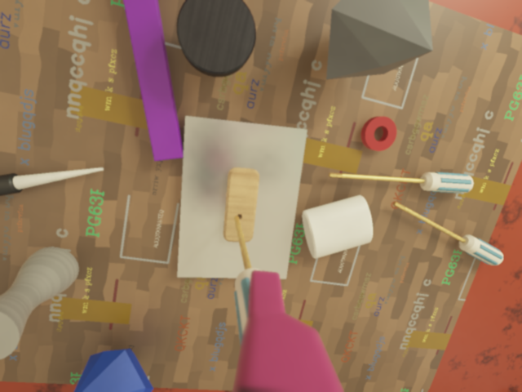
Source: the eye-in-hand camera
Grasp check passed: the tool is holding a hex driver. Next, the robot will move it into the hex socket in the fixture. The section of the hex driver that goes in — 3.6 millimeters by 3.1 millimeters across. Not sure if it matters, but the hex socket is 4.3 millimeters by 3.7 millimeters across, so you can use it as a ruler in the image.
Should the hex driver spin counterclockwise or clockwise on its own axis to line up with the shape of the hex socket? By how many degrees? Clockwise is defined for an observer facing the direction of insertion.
Unclear from this view: probably between 6 degrees clockwise and 45 degrees counterclockwise. I'd look again from closer, or from another side.
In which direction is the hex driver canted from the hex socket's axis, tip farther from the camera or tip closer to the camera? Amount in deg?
closer, 2 degrees
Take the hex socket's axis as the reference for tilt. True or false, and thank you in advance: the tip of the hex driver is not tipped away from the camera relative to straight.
True
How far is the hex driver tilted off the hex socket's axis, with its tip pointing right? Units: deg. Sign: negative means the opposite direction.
1
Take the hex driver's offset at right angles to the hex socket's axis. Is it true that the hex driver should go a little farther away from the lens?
Yes
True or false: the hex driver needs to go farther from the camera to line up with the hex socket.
True
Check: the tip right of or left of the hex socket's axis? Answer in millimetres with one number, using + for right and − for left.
-2
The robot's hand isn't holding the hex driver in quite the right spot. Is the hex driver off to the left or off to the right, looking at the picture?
It's off to the left.
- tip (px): (236, 217)
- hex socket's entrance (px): (239, 216)
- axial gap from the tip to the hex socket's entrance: 9 mm
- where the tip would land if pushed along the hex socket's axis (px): (235, 213)
